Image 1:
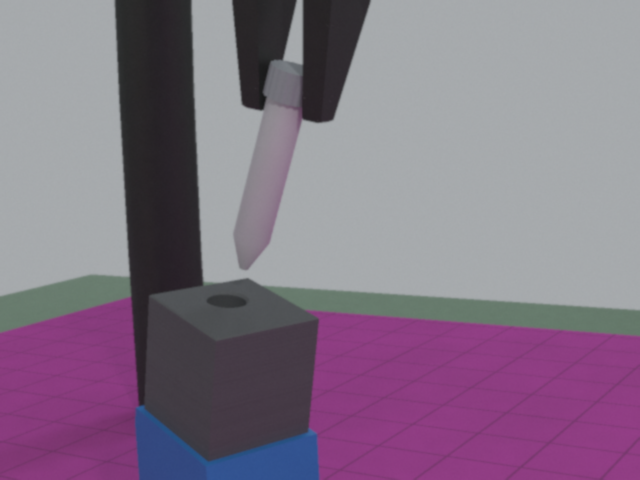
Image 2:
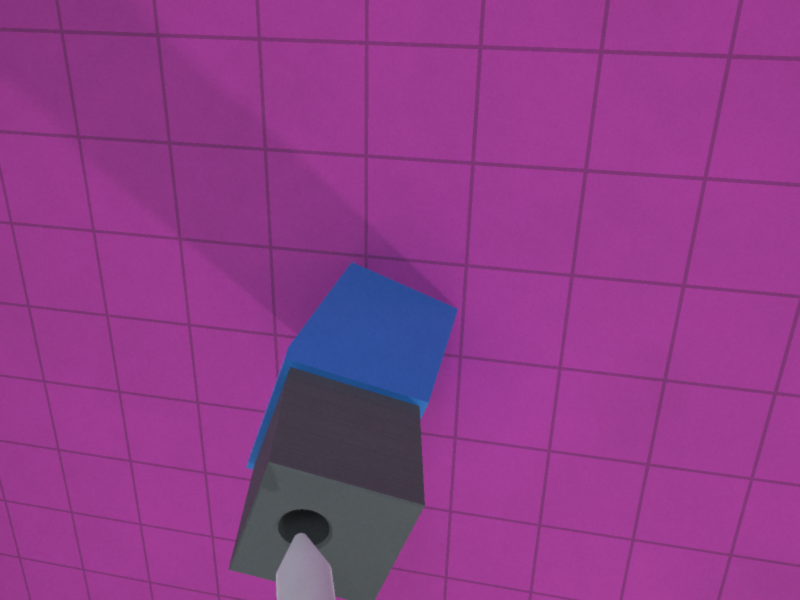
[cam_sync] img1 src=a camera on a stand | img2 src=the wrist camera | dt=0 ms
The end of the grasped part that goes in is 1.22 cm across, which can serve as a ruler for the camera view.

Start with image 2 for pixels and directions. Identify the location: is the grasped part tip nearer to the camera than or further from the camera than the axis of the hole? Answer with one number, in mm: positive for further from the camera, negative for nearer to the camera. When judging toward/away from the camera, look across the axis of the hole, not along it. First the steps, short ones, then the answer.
Image 2: leading end at [300, 538], hole at [303, 530]
Image 1: leading end at [243, 268], hole at [226, 299]
Let g be the gap along the axis, d the offset away from image 2's camera, and s the offset to the right in image 2
s ≈ -0.4 mm
In image 2 it looks 1.6 mm out along the axis: 0.73 g + 0.69 d = 1.6
In image 1 it looks 10.4 mm out along the axis: 0.93 g - 0.26 d - 0.26 s = 10.4
Solving: g = 9.0 mm, d = -7.2 mm
So: -7.2
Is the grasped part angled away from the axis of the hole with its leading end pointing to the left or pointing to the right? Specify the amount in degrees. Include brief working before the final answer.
Leading end at [300, 538]
10 mm back along its center line: [303, 571]
If it were straight, that would be at [295, 572]
The difference has a component of 7.9 px to the right
At about 4.55 px/mm, that's 7.9 / 4.55 = 1.7 mm
Its rear end leans asin(1.7 / 10) = 10° that way, so its leading end points to the left
So: 10° left
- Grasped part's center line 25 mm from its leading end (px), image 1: [261, 197]
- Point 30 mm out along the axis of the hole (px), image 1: [232, 210]
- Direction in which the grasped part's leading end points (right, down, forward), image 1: [-0.25, 0.90, 0.36]
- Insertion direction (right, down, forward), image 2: [0.00, -0.48, 0.88]
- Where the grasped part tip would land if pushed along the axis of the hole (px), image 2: [304, 509]
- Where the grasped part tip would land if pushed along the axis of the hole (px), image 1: [241, 294]
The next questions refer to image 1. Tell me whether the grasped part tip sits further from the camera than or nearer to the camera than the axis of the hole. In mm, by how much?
5.4 mm further
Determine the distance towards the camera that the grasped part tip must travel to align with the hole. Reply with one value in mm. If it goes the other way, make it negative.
5.4
